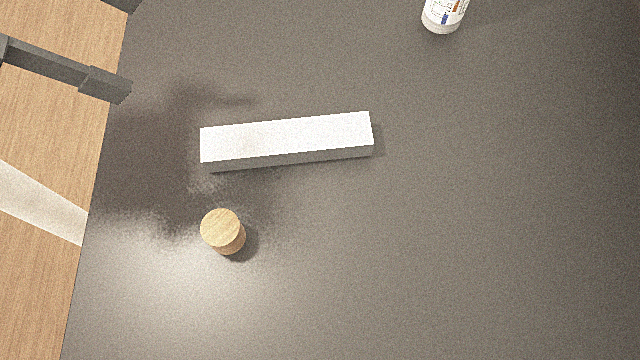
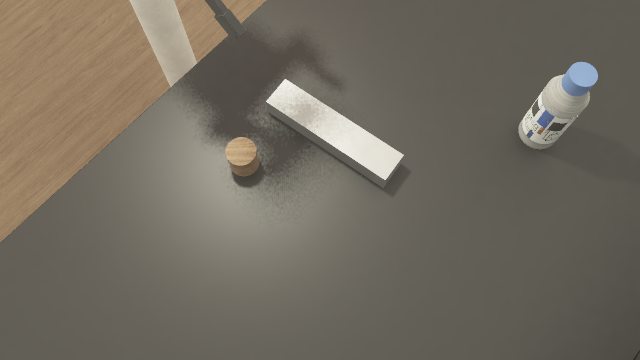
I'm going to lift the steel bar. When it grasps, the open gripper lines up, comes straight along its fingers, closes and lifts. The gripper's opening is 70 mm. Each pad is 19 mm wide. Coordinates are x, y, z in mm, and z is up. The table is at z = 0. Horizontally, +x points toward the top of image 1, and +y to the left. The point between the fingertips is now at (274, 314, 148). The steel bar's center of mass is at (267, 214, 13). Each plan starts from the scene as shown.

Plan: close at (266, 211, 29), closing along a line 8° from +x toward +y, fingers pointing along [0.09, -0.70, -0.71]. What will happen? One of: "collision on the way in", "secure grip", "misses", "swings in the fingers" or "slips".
secure grip

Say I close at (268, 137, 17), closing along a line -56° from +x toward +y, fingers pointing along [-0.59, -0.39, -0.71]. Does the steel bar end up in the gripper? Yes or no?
No

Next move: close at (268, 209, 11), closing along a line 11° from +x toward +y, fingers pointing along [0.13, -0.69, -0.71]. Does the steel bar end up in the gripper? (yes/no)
yes

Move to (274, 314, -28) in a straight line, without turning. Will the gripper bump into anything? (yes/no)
yes

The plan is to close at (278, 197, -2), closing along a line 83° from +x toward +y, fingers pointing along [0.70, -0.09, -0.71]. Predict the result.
A finger hits the steel bar on the way in.

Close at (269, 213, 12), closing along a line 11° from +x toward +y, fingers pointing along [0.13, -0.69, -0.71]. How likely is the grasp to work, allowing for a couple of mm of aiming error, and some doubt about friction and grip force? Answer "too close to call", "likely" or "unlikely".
likely

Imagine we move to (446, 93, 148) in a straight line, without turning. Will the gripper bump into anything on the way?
No.

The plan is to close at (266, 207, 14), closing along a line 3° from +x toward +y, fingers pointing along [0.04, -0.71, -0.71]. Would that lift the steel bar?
Yes

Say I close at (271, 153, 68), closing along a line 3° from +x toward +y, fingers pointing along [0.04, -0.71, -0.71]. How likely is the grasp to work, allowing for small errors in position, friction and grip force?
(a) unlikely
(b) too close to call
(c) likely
a

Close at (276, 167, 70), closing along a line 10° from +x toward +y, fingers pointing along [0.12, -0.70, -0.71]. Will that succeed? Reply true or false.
false
